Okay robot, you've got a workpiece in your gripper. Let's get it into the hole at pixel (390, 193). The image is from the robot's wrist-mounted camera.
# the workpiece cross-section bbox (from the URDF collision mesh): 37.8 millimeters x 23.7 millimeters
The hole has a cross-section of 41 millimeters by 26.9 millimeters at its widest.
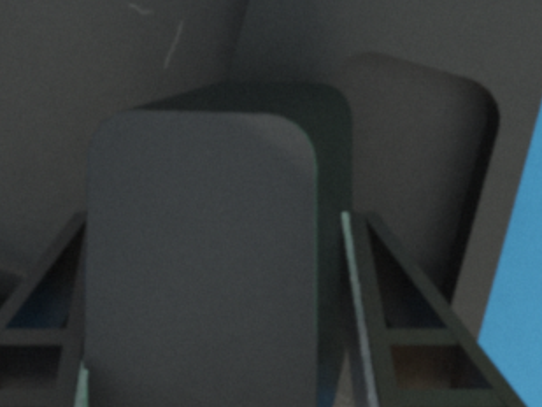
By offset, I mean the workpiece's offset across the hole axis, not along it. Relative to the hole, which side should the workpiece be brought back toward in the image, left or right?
Right

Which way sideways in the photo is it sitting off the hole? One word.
left

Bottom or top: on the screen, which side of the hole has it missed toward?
bottom

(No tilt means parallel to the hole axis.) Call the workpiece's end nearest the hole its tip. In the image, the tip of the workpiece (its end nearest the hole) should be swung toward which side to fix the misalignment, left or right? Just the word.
left

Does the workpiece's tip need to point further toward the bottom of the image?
No

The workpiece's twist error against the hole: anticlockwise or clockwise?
The twist error is anticlockwise.

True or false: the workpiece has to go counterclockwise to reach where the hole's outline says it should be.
False.
